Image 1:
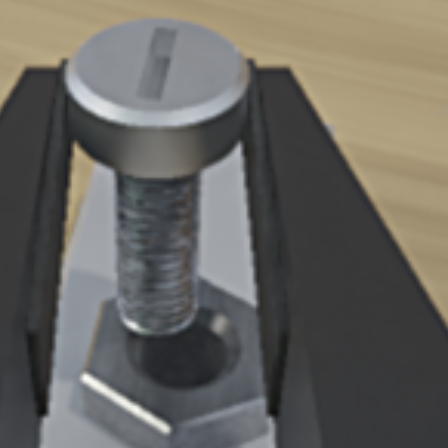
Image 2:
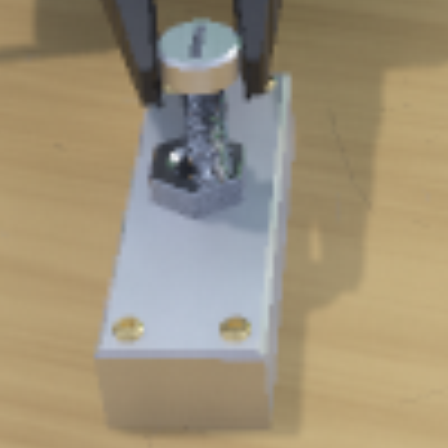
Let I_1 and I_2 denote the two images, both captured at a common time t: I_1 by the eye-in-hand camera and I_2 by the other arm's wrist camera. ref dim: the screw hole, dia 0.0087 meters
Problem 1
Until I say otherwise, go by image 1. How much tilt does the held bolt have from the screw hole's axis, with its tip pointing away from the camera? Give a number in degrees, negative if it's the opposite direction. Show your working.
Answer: Tip at (157,308)
30 mm back along its center line: (157,64)
If it were straight, that would be at (157,64)
The difference has a component of 0.0 px closer to the camera
At about 6.91 px/mm, that's 0.0 / 6.91 = 0.0 mm
Its back end leans asin(0.0 / 30) = 0° that way
Answer: 0
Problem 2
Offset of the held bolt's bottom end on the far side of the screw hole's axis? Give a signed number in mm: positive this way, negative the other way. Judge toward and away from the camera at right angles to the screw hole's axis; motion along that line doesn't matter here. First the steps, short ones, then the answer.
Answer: Image 1: tip at (157,308), screw hole at (183,346)
Image 2: tip at (211,174), screw hole at (196,160)
Let g be the gap along the axis, d the offset away from image 1's camera, and s the offset to the right in image 1
s ≈ -2.6 mm
In image 1 it looks 3.8 mm out along the axis: 0.64 g + 0.77 d + 0.01 s = 3.8
In image 2 it looks -2.9 mm out along the axis: 0.79 g - 0.61 d + 0.02 s = -2.9
Solving: g = 0.1 mm, d = 4.9 mm
Answer: 4.9
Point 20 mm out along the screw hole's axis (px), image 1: (187,195)
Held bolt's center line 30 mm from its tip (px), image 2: (197,42)
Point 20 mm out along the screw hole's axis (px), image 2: (187,75)
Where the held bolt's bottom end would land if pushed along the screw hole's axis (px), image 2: (211,175)
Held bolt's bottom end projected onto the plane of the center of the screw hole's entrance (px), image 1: (157,309)
